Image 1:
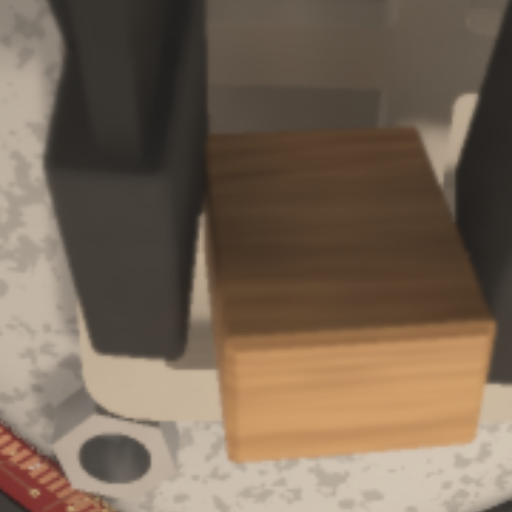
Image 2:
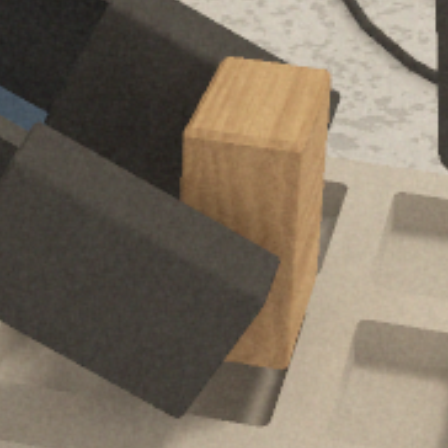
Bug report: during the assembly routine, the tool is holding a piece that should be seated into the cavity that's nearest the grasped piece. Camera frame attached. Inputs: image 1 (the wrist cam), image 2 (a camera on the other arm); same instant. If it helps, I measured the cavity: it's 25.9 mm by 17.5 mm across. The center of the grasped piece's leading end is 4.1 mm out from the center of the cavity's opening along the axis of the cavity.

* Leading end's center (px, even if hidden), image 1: (307, 185)
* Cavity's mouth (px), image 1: (271, 152)
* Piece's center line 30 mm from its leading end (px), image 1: (350, 363)
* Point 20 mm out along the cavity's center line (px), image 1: (274, 256)
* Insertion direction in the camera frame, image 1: [-0.10, -0.60, 0.79]
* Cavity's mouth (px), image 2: (229, 355)
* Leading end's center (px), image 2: (248, 316)
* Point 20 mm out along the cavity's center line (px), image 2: (231, 242)
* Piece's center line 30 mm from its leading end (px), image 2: (258, 131)
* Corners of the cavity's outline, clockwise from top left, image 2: (193, 290), (308, 309), (268, 428), (143, 406)
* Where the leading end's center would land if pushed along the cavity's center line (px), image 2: (247, 339)
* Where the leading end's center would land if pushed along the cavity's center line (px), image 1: (306, 166)

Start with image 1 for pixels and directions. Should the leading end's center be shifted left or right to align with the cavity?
Left

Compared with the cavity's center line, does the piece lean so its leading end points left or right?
Left

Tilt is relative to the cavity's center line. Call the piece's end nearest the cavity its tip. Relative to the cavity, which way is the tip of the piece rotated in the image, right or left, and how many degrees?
Left, 5 degrees

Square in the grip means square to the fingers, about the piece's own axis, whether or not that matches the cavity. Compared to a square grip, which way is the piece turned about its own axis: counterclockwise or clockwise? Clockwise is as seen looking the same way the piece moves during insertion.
Counterclockwise

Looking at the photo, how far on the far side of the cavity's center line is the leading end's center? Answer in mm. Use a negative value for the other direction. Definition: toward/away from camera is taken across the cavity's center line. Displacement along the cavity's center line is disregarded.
2

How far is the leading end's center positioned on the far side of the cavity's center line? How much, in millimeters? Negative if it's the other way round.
2

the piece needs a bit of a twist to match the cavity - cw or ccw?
cw

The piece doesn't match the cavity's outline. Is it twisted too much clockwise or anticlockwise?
anticlockwise

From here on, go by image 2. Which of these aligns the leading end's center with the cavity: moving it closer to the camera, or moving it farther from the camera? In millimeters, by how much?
Closer, 4 mm

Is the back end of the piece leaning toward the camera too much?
No

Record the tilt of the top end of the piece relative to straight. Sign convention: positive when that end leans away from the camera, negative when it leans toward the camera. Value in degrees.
5°
